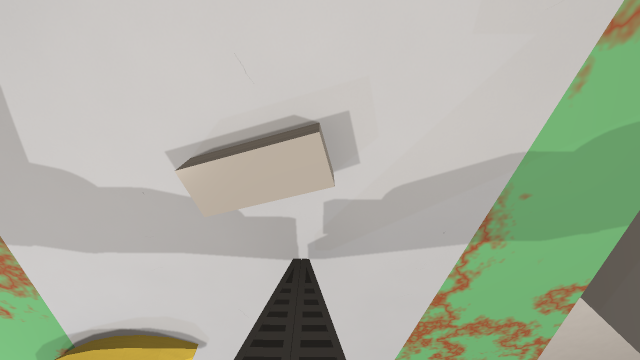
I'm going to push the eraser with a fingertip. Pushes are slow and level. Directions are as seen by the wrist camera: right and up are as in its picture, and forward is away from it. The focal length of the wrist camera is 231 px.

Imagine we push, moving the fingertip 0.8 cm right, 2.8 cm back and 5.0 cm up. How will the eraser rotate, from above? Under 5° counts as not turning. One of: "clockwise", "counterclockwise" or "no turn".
counterclockwise

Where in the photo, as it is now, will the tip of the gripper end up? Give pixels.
(315, 170)

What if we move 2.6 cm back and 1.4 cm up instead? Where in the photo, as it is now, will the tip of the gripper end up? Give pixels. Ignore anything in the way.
(296, 257)

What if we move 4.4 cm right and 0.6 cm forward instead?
(380, 262)
